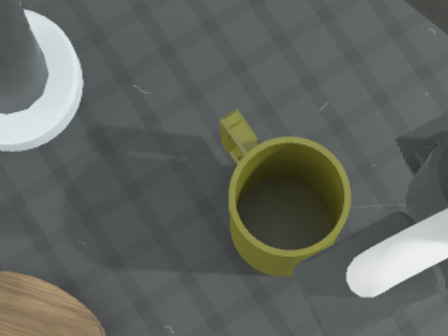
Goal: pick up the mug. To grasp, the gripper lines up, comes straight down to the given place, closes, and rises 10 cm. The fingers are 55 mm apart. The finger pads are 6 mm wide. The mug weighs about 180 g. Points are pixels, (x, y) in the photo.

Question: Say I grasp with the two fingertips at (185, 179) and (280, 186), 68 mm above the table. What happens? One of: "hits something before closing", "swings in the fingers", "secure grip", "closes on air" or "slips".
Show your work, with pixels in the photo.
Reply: Way in: clear.
The fingers overlap it by 19 mm from their tips.
Width at the pads: 7 mm
Once gripped, the pads press on it about 5° from head-on.
Weight: about 180 g
Center of mass: (279, 203), 27 mm horizontally from the middle of where it's gripped
The pads can hold that.
Answer: secure grip
